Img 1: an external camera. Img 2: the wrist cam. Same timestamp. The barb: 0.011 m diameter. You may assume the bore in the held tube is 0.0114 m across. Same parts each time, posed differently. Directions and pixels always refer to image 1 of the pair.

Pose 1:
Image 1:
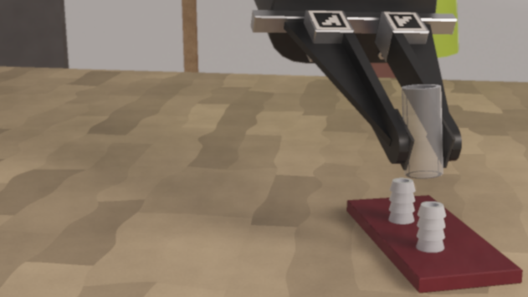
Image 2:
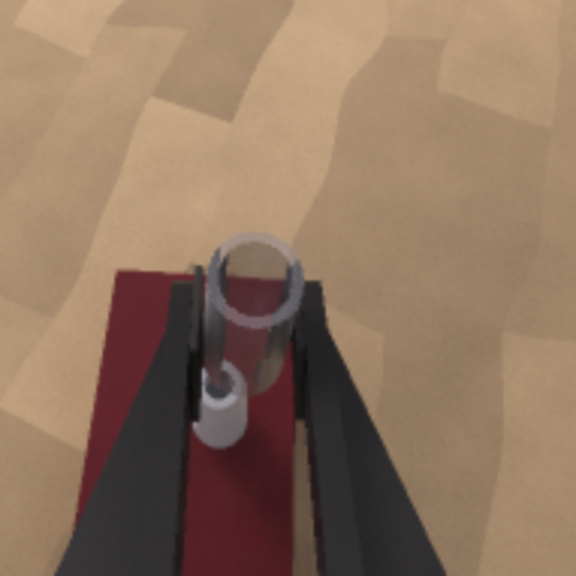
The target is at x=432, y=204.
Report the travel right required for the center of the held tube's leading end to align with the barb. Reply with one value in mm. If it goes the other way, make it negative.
3.7
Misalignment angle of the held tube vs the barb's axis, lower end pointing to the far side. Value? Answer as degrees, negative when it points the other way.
-2.3
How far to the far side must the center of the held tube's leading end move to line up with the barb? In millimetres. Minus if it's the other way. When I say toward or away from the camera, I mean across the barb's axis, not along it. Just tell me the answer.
2.5
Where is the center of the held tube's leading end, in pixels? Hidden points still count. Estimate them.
x=423, y=174
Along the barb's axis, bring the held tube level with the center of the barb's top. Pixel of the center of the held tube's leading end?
x=422, y=206

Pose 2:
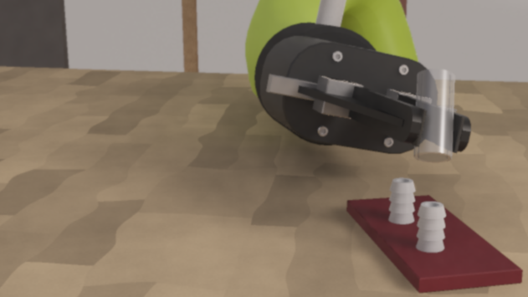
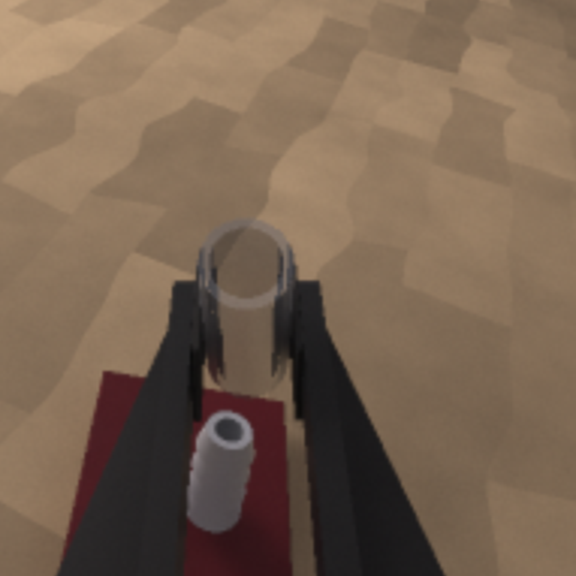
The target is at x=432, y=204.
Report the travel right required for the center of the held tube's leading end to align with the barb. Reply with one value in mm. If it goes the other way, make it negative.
0.6
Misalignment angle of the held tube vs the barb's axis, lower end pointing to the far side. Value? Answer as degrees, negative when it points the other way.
-29.4
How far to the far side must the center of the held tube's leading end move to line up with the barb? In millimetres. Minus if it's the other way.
-2.0
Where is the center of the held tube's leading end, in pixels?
x=432, y=157
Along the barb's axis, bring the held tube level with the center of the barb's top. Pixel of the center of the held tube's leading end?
x=430, y=203

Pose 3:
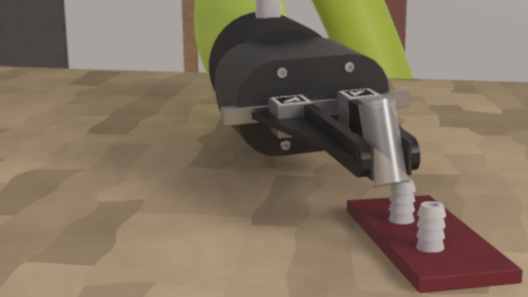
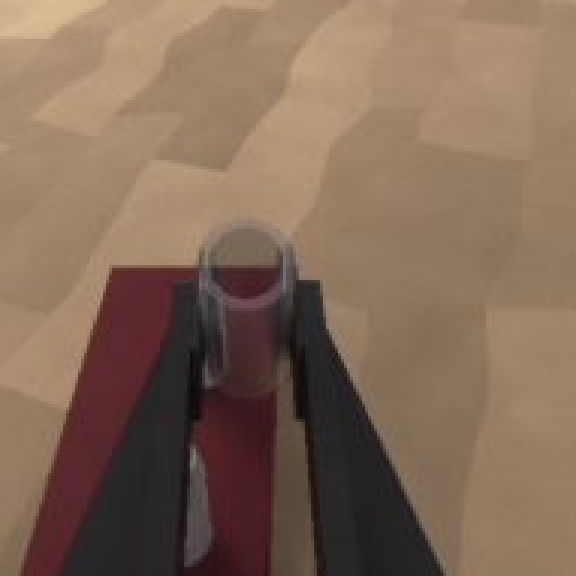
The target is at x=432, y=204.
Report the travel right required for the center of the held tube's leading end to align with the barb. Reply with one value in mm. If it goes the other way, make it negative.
17.1
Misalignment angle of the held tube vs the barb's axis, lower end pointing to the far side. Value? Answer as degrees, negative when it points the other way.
-18.7
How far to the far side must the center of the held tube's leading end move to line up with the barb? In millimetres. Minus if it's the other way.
-13.0
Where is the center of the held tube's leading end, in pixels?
x=389, y=184
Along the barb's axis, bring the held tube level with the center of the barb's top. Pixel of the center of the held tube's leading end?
x=389, y=193

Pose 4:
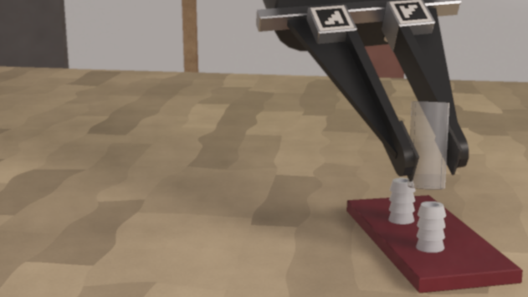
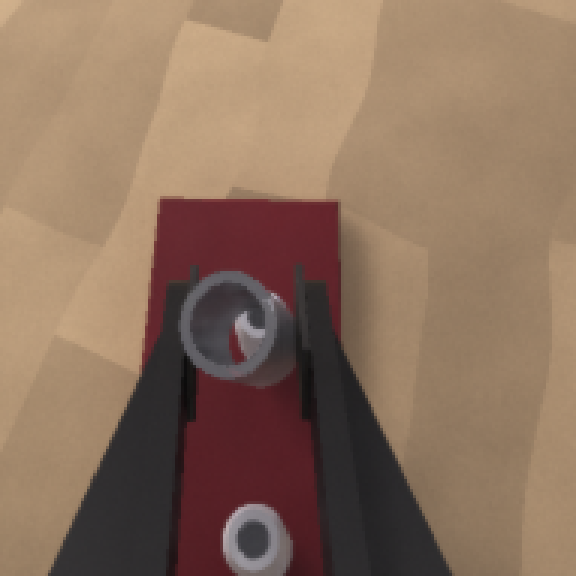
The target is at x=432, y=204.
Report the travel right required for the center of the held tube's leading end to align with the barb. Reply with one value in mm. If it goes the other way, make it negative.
2.6
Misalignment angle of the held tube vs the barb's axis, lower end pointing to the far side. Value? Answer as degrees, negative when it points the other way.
-10.7
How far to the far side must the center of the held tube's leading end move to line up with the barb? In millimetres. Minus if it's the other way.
-5.6
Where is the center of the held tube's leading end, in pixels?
x=426, y=187
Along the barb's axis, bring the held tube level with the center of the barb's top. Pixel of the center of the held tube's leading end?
x=425, y=200

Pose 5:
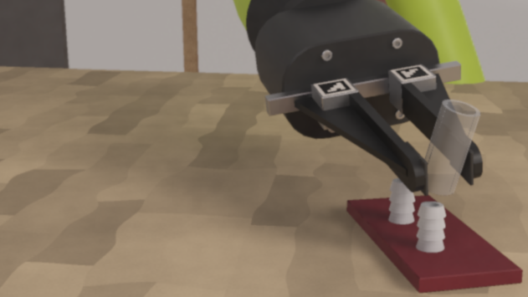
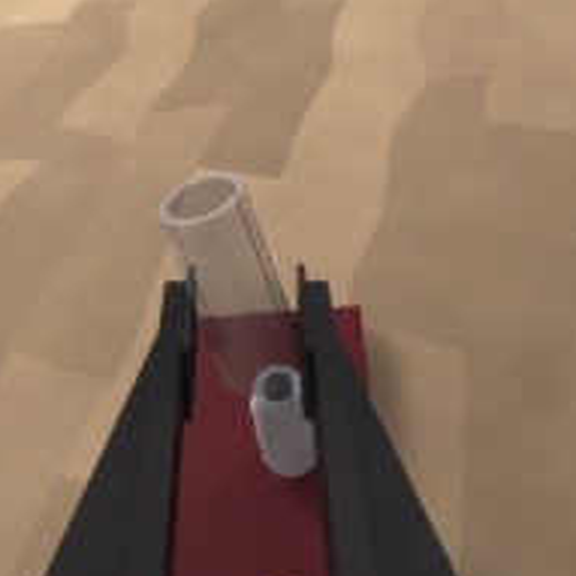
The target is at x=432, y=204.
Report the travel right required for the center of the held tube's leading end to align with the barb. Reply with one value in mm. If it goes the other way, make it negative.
-1.1
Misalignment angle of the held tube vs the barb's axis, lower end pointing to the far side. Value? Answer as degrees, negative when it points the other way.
9.4
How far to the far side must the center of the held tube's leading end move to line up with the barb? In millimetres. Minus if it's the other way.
-1.0
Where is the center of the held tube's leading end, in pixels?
x=435, y=186
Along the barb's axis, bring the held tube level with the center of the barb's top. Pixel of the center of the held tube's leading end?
x=435, y=204

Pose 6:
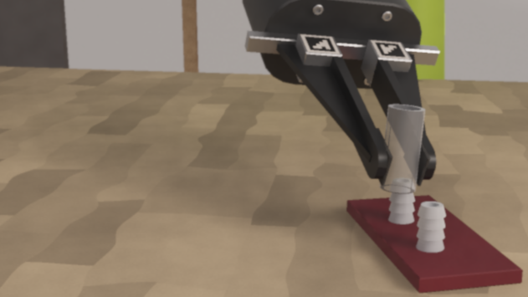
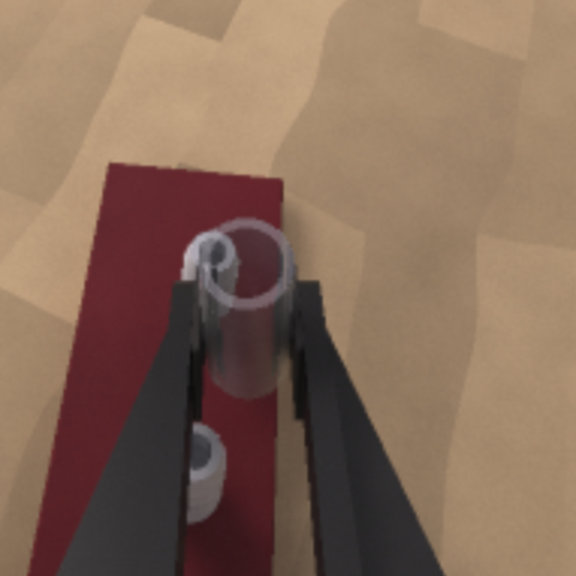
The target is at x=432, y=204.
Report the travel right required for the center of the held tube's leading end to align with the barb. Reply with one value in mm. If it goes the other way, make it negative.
14.0
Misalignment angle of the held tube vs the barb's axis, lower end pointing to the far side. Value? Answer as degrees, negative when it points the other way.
-2.2
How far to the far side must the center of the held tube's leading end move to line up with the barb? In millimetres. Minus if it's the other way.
-15.9
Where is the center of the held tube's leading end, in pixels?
x=397, y=189
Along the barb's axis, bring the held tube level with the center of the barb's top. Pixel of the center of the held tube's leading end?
x=397, y=191
